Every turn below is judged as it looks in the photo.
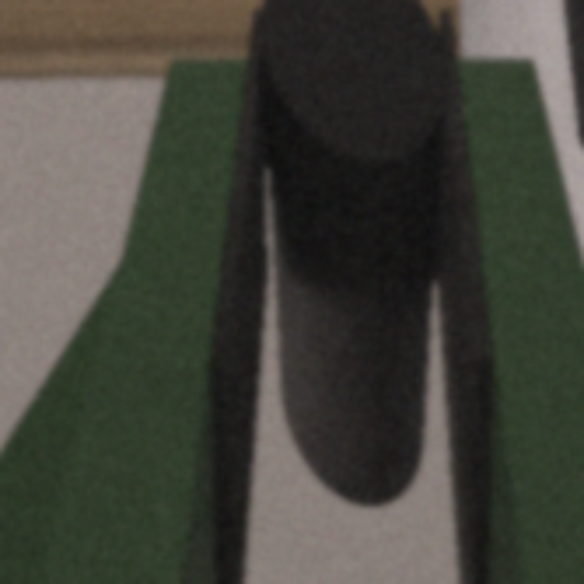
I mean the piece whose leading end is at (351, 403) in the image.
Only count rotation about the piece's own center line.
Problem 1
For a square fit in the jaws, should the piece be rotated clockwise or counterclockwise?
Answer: clockwise
